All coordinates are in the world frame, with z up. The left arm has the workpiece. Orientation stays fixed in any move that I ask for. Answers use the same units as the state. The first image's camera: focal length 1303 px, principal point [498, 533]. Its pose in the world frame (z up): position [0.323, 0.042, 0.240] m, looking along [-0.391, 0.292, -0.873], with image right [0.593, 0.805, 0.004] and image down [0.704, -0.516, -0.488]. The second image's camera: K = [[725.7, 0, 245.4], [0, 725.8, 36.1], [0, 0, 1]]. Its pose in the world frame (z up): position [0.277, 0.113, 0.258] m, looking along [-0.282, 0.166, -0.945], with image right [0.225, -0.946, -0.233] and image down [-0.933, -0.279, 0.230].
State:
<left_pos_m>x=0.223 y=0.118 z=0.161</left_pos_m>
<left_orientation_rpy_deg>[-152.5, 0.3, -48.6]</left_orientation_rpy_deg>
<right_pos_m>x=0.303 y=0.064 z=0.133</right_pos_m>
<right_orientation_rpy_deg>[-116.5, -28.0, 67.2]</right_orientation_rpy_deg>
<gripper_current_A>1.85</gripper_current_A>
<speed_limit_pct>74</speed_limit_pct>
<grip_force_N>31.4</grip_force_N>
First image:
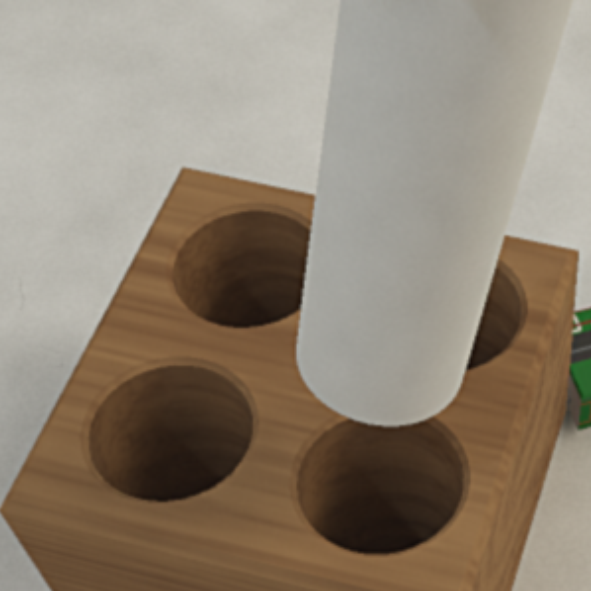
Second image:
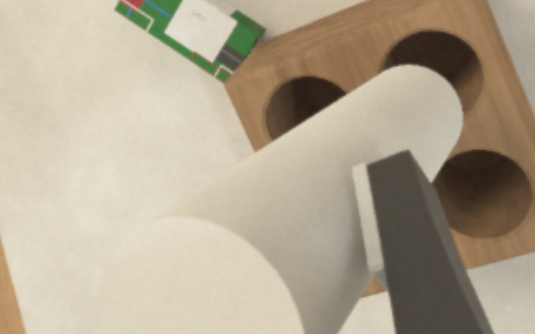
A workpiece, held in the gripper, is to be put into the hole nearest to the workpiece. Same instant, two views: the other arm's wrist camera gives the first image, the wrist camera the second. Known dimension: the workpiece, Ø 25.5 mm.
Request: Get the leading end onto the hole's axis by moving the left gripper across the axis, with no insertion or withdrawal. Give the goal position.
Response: x=0.226 y=0.114 z=0.161
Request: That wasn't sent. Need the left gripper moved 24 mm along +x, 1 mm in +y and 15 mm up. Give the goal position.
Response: x=0.247 y=0.119 z=0.176
